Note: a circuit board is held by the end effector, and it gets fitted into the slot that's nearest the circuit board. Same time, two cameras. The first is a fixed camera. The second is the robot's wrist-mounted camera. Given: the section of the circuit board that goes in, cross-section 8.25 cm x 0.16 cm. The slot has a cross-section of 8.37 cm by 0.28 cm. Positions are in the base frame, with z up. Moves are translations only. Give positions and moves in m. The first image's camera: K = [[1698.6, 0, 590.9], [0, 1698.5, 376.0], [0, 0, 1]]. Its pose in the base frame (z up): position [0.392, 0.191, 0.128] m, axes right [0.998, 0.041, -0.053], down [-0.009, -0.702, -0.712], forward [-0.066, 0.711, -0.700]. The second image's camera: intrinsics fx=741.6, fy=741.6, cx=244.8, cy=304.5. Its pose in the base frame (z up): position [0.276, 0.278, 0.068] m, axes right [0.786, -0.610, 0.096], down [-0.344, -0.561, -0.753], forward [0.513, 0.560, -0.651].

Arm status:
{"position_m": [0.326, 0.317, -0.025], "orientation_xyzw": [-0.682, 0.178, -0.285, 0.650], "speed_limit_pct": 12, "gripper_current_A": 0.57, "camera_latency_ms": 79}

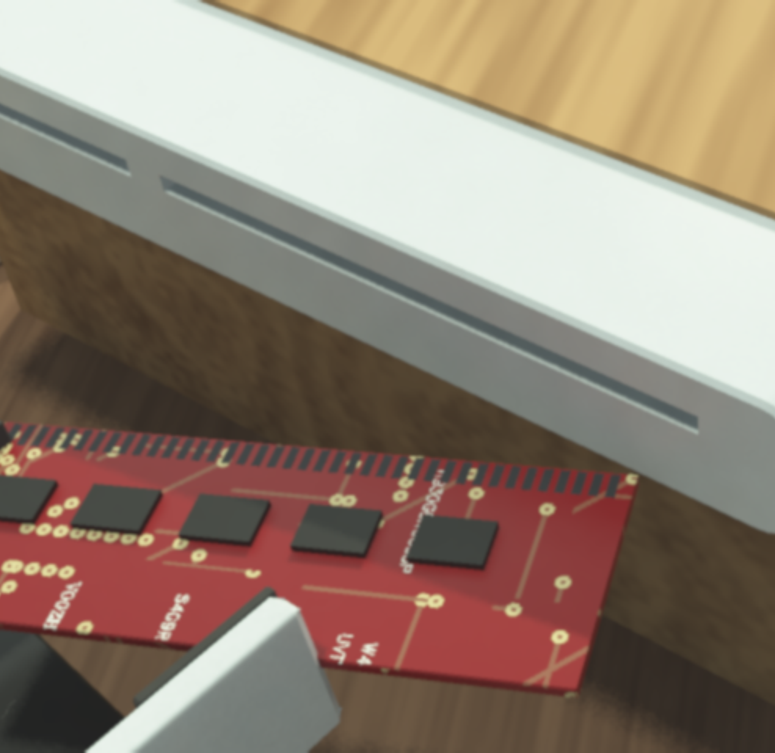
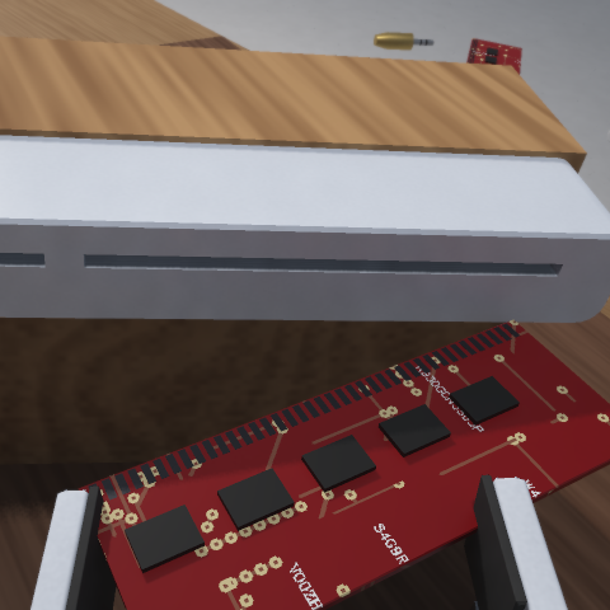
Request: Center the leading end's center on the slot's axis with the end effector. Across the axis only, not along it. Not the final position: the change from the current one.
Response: [0.002, -0.002, 0.013]
